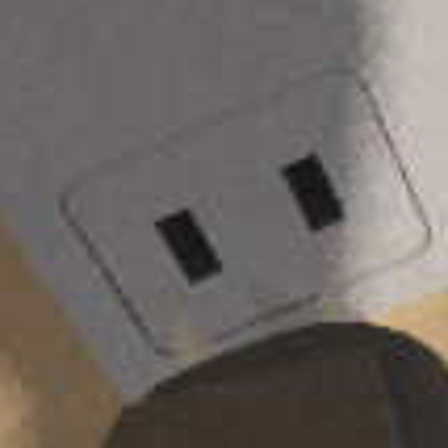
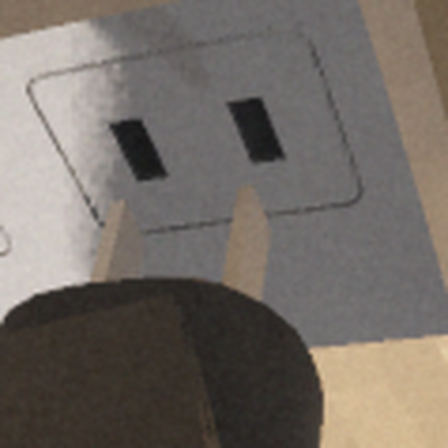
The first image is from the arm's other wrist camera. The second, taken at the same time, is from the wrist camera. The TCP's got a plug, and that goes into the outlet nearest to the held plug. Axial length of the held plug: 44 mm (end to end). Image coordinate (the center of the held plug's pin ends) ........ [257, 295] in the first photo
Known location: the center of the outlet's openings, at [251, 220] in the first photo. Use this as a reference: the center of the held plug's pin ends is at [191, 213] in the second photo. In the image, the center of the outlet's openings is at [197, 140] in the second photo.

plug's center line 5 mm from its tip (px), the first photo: [265, 332]
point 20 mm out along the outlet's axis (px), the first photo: [284, 360]
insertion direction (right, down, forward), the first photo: [-0.17, -0.73, 0.66]
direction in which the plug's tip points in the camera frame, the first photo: [-0.17, -0.73, 0.66]
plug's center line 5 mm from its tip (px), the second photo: [183, 251]
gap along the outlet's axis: 10.8 mm
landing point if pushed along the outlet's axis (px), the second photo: [206, 139]
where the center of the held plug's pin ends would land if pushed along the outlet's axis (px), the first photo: [241, 224]
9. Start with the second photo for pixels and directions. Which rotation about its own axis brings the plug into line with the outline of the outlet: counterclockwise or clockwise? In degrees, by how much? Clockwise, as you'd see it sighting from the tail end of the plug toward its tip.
counterclockwise, 2°
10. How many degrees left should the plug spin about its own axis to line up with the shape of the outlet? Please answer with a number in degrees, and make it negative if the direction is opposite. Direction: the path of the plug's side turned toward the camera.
2
